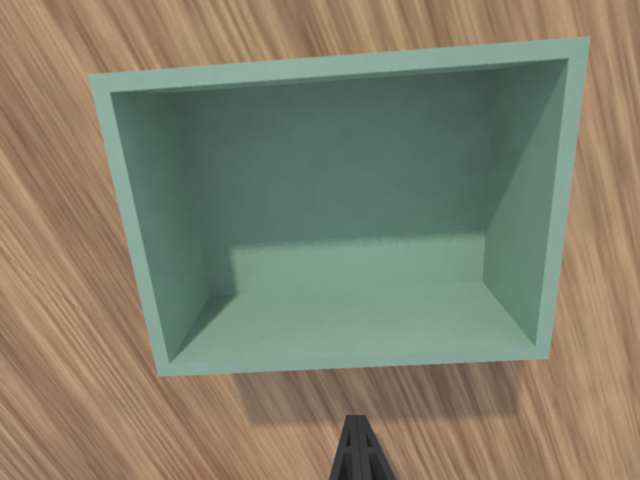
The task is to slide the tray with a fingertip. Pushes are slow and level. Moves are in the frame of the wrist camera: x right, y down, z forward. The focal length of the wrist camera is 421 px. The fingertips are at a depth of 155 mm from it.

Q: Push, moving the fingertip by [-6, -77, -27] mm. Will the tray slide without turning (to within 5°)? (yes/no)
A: yes

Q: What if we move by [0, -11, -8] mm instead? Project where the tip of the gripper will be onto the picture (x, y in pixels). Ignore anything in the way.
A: [357, 405]

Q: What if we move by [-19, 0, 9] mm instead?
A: [305, 416]

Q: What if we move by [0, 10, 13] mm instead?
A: [352, 436]
